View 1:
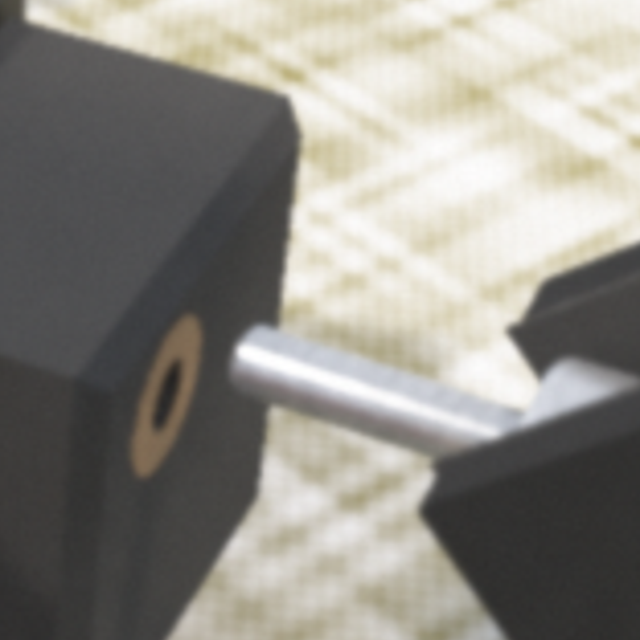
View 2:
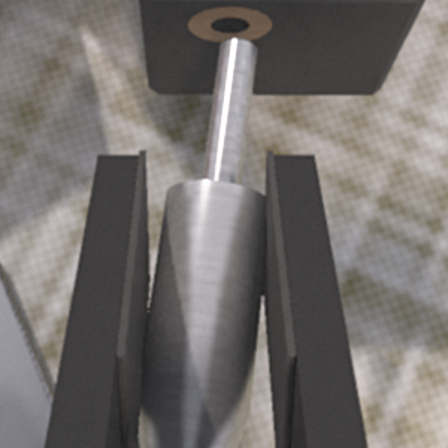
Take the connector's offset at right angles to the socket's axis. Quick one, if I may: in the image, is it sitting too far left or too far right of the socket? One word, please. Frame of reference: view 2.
right
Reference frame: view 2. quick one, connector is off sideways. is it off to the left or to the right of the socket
to the right
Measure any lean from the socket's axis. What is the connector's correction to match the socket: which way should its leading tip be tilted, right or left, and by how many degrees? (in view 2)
Left, 7 degrees
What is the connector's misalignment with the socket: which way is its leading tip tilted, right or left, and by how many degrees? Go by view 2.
Right, 7 degrees
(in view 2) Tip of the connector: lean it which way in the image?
Left
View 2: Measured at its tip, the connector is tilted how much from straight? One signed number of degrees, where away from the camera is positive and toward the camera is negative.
+5°
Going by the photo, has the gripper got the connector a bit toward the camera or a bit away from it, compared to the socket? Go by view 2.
A bit toward the camera, 3 mm.
